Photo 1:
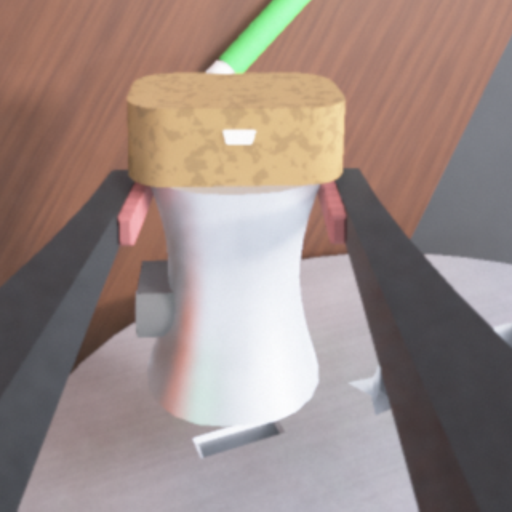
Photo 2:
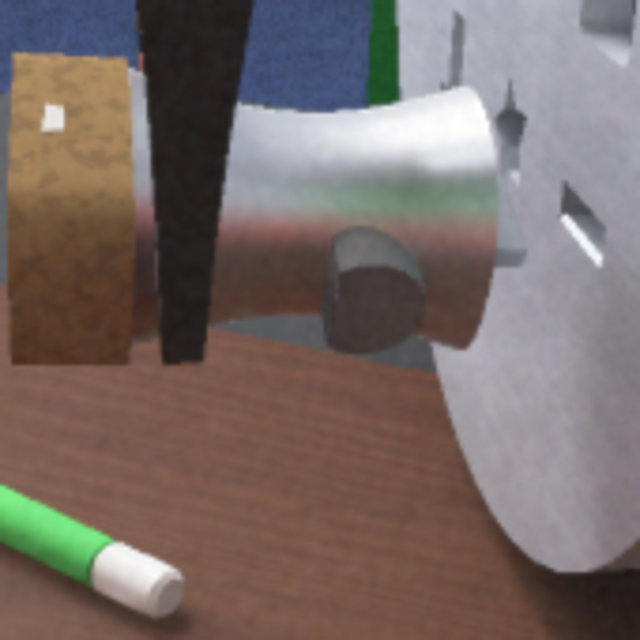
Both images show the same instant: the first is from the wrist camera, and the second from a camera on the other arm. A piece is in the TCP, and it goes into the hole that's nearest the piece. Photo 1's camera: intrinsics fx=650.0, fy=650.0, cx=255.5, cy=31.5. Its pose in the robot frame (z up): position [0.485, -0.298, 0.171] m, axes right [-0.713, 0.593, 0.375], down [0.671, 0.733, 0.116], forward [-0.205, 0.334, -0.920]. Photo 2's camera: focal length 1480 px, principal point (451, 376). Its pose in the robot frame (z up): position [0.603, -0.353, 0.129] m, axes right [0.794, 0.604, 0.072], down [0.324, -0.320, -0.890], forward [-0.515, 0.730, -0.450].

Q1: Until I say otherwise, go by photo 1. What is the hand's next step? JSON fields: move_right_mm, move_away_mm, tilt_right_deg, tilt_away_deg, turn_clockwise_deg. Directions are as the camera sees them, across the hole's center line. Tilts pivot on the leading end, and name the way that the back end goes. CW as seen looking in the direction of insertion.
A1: {"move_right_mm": 1.2, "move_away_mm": 1.5, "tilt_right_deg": -1, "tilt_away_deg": 2, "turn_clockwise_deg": -18}
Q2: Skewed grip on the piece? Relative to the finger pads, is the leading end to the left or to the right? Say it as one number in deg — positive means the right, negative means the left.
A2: -1.2
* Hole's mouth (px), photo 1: (239, 435)
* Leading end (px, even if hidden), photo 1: (232, 395)
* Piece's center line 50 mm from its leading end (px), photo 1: (235, 140)
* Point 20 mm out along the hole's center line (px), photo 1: (238, 338)
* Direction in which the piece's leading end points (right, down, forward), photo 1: [-0.02, 0.99, 0.17]
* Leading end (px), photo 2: (513, 221)
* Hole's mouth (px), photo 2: (581, 222)
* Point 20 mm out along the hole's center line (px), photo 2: (426, 225)
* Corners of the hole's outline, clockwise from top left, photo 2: (565, 186), (603, 230), (599, 260), (561, 214)
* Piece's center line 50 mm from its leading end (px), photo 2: (96, 208)
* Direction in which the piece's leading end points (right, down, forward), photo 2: [0.97, 0.00, 0.25]
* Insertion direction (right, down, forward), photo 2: [0.97, -0.04, 0.24]
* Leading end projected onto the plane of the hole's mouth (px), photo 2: (586, 219)
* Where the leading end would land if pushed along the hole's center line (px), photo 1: (233, 441)
